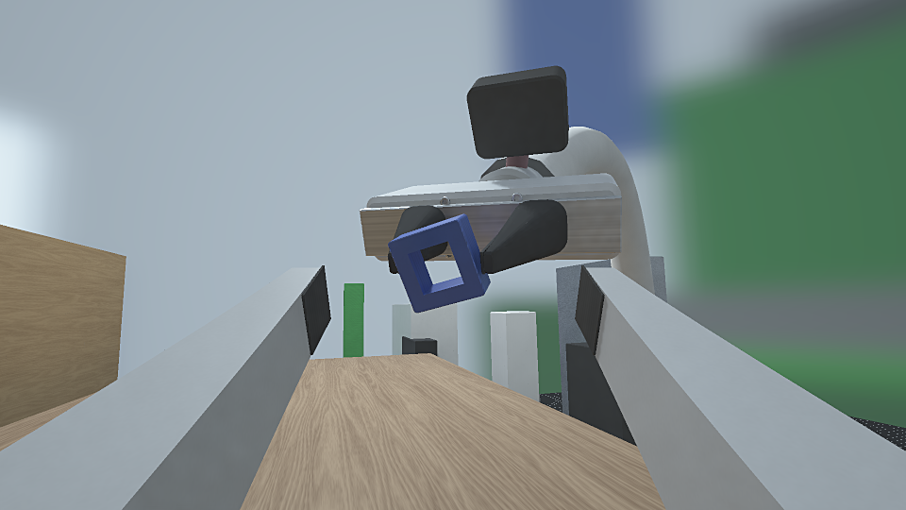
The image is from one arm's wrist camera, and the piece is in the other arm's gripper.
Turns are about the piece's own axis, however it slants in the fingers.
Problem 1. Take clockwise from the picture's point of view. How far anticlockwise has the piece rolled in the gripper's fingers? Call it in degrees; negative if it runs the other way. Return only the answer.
15
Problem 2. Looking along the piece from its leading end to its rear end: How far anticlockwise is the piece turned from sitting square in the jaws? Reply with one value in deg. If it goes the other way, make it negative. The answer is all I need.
15
